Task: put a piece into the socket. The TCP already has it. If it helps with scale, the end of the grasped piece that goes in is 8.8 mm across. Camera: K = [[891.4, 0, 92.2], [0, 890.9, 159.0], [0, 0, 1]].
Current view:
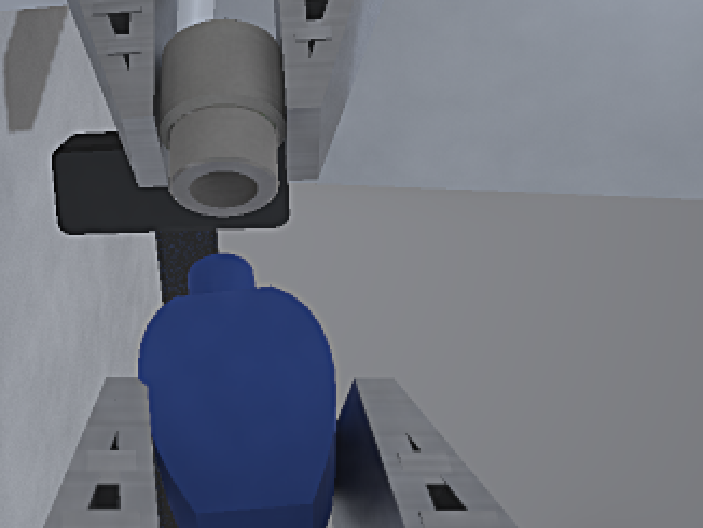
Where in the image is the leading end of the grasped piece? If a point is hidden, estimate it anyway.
x=219, y=273
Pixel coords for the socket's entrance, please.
x=223, y=189
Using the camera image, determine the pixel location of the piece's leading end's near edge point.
x=218, y=253
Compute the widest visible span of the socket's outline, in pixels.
69
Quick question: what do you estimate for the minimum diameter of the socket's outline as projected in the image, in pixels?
36
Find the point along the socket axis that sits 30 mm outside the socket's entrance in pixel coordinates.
x=227, y=408
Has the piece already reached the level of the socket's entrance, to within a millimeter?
No
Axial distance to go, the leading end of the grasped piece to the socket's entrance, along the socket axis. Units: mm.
10 mm
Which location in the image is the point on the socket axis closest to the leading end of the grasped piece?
x=224, y=255
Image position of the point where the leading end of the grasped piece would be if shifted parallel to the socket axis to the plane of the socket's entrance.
x=218, y=209
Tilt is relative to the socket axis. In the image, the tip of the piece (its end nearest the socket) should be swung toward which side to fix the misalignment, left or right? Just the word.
right
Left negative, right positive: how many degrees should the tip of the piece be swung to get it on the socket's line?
6°
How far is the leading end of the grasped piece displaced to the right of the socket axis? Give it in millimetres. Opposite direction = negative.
-1
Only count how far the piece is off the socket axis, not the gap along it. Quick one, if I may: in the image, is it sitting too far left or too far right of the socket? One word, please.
left
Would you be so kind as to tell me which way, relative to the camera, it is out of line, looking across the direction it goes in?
Away from the camera
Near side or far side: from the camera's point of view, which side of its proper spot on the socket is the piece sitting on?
Far side
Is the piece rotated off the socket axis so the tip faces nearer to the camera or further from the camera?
Further
